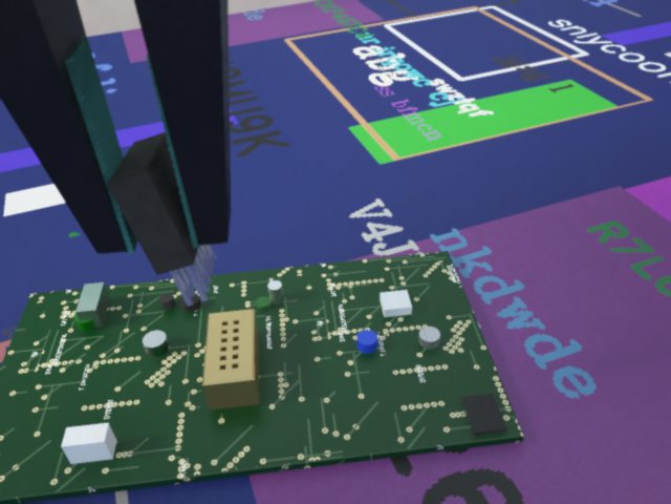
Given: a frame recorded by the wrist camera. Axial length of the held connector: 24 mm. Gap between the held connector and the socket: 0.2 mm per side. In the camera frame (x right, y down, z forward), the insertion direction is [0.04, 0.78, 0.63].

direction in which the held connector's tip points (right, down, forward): [0.29, 0.82, 0.50]
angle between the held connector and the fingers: 16°
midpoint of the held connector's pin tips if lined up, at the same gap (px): (205, 236)
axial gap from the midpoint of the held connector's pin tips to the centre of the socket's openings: 29.1 mm
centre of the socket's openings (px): (229, 343)

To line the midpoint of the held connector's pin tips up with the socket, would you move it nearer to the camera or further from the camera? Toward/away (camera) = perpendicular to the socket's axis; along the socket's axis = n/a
further

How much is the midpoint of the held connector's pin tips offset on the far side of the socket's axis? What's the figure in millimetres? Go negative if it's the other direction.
-12.2
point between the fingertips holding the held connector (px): (167, 235)
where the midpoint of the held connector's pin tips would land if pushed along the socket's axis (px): (229, 389)
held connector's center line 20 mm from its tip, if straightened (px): (178, 179)

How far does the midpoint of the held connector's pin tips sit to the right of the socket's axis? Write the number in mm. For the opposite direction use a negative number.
-2.2
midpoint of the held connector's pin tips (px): (202, 280)

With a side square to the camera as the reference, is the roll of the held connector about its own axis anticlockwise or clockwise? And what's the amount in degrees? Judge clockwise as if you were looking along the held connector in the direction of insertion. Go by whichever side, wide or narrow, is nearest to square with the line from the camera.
clockwise, 21°

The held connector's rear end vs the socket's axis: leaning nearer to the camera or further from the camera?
further

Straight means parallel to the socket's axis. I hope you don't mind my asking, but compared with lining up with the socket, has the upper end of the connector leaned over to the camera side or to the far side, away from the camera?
Far side
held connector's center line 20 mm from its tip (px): (150, 176)

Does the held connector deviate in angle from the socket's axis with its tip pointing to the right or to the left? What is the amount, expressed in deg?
right, 12°

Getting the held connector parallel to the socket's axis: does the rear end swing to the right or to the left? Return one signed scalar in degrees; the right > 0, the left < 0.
12

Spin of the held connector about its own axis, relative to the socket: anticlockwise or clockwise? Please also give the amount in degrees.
clockwise, 1°
